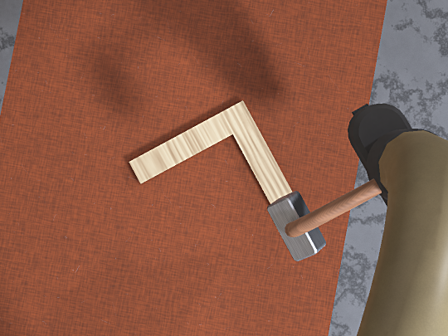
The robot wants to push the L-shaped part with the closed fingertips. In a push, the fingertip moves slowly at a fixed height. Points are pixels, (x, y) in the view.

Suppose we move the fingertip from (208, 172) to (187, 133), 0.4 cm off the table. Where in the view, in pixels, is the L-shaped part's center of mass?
(226, 157)

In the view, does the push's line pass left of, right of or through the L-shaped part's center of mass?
Left of it

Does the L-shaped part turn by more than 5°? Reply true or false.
true
